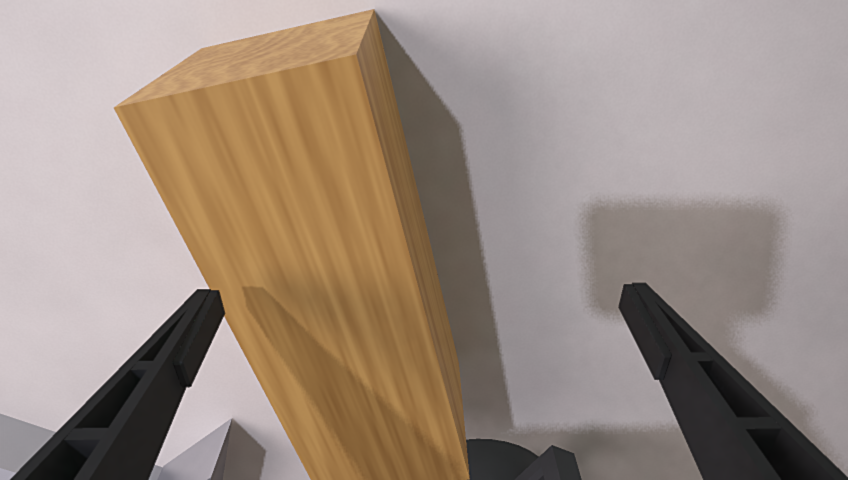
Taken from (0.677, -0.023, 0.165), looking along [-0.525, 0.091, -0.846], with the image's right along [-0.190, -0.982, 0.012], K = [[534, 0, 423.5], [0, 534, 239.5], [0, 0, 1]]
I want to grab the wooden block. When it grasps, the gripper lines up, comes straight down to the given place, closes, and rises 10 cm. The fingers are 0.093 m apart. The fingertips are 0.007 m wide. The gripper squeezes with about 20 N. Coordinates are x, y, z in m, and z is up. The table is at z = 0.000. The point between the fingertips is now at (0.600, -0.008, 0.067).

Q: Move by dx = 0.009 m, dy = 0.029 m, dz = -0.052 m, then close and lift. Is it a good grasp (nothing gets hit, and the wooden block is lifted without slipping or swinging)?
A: Yes.
